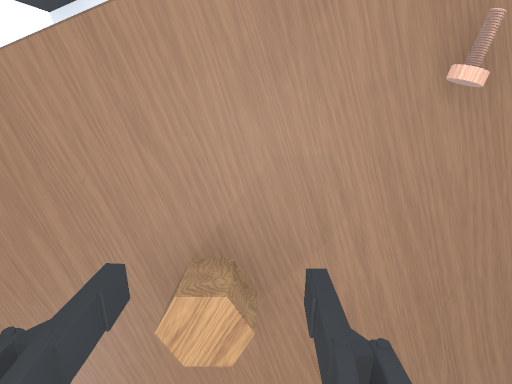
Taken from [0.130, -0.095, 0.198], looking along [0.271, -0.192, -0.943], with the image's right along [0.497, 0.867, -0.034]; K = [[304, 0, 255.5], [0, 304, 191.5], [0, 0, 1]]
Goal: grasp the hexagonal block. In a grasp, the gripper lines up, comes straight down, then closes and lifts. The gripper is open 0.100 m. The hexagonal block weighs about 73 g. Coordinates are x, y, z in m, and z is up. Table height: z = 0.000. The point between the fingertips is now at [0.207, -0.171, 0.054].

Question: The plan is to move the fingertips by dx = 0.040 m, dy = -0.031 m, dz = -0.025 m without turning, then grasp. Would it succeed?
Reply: Yes
